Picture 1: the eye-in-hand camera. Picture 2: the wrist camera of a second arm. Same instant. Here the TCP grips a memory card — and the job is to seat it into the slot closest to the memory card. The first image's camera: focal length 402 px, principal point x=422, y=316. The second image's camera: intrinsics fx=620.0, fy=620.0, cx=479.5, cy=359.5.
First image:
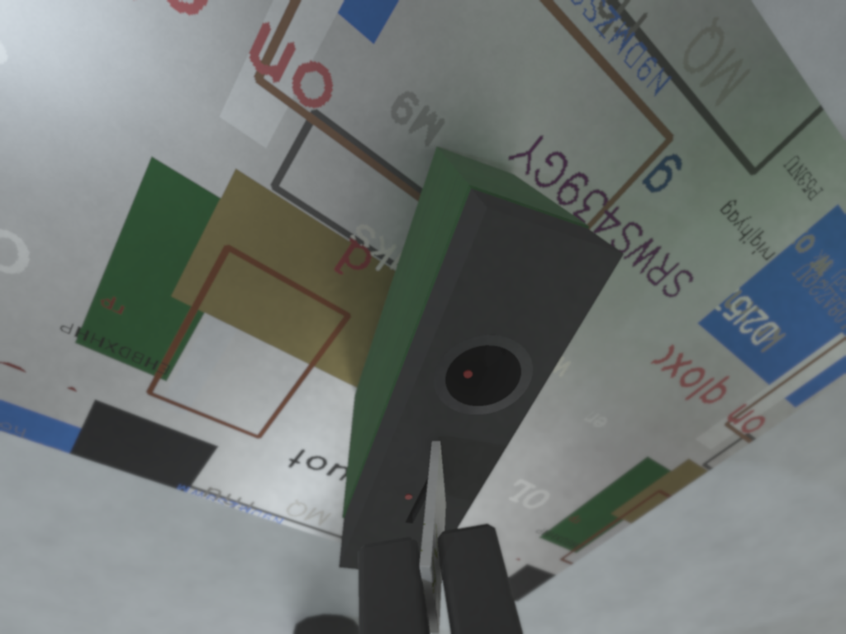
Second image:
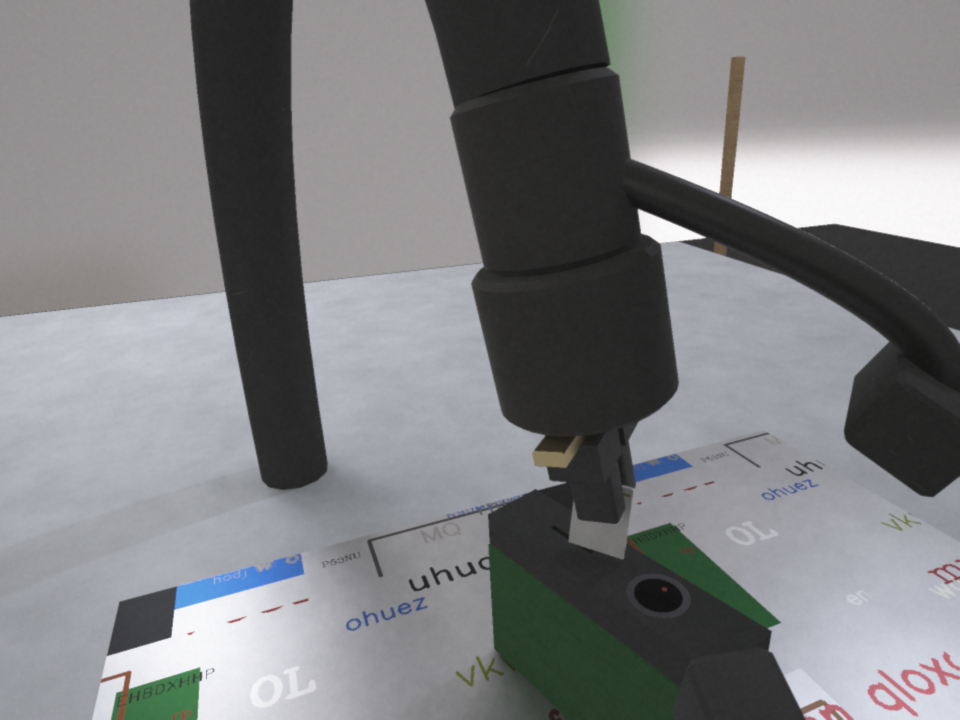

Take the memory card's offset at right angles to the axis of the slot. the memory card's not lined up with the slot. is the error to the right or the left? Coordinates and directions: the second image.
to the right
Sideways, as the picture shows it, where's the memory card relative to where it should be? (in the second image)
Too far right
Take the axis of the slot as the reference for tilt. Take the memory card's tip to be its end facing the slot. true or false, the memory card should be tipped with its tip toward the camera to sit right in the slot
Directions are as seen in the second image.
false
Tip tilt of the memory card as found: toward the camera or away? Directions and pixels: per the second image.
As found, the tip is tilted 8° toward the camera.
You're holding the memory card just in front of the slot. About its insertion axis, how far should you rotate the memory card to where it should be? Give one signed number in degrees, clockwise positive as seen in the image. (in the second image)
+24°
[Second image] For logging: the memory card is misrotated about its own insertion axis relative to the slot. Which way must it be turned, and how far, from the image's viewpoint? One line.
clockwise 24 degrees
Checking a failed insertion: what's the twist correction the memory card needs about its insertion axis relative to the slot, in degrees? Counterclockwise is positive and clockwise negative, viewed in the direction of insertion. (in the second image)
-24°
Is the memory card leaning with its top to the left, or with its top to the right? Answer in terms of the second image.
Top to the right
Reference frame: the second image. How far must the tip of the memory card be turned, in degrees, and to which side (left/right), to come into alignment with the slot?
6 degrees, right
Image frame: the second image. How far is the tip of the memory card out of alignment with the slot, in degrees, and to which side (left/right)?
6 degrees, left
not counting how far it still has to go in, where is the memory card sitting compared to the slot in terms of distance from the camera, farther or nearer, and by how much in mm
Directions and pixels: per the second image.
nearer, 9.4 mm
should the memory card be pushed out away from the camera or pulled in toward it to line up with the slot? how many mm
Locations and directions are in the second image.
pushed out away from the camera, 9.4 mm
